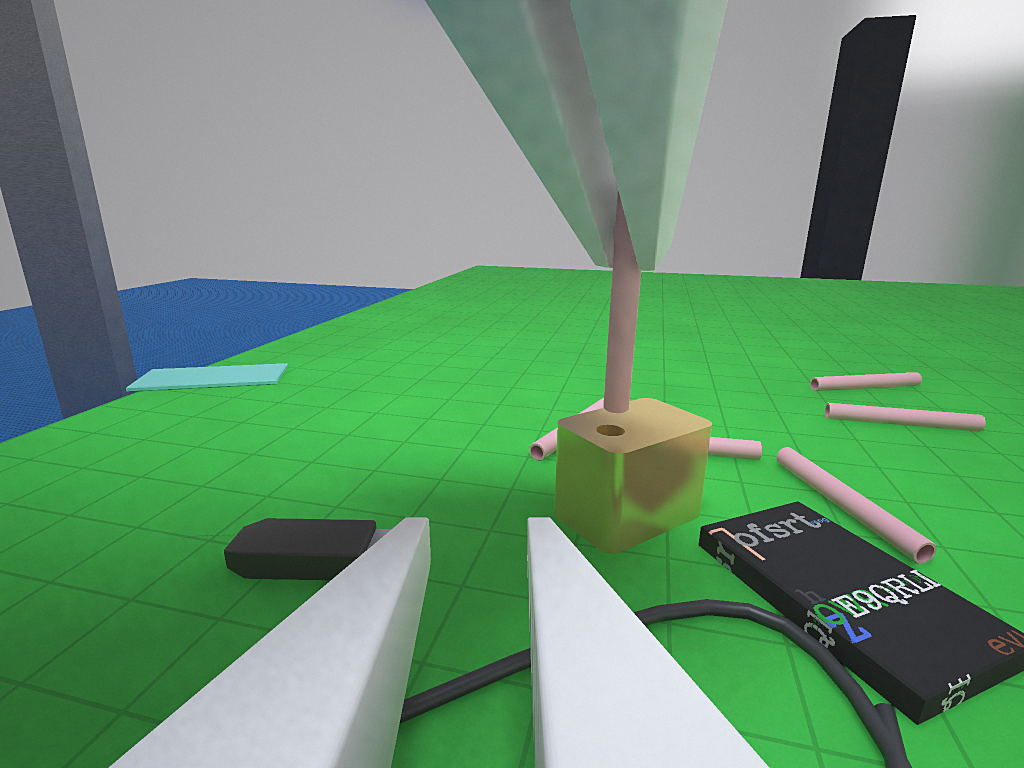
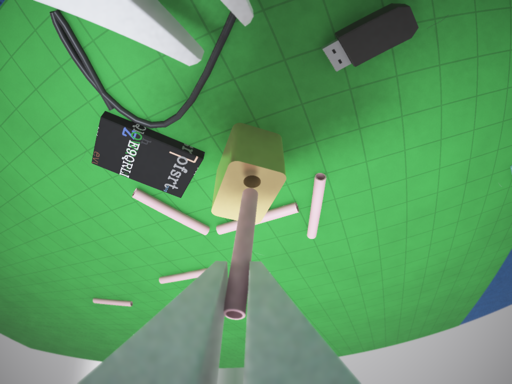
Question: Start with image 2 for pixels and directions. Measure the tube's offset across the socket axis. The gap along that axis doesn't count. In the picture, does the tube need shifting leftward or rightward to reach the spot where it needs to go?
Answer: It needs shifting rightward.
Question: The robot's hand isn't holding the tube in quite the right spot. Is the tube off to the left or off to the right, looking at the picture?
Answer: It's off to the left.
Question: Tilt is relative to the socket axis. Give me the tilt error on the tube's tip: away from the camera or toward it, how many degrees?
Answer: Away from the camera, 8°
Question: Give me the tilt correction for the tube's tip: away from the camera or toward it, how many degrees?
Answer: Toward the camera, 8°
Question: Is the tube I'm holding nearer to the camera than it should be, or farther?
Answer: It's farther than it should be.
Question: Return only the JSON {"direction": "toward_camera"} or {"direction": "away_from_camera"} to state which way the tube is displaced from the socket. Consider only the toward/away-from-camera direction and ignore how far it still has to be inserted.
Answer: {"direction": "away_from_camera"}
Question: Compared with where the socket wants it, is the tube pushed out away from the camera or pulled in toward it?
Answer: Pushed out
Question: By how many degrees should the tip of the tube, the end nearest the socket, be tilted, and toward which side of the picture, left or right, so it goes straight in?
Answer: 4° to the left
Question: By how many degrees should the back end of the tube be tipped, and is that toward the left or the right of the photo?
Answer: 4°, toward the right.
